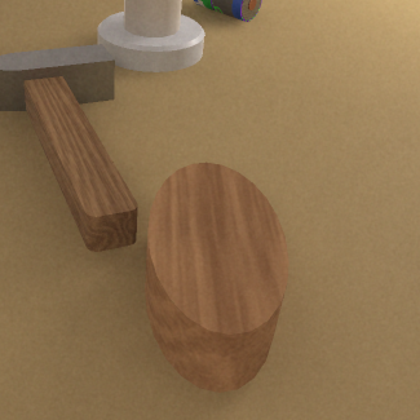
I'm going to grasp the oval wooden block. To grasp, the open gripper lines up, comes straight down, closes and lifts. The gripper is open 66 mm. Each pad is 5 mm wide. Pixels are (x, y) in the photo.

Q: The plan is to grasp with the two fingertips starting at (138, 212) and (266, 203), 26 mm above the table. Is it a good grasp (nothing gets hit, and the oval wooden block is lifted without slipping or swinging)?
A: Yes.
